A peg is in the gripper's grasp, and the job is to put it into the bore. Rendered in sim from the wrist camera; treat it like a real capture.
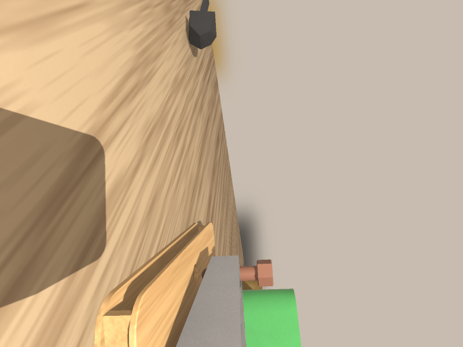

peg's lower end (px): (201, 275)
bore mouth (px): (195, 273)
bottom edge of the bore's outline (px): (195, 283)
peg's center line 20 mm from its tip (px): (241, 273)
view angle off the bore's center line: 77°
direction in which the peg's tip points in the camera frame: [-0.99, 0.07, 0.10]
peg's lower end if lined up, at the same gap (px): (201, 273)
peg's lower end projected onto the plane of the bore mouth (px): (195, 275)
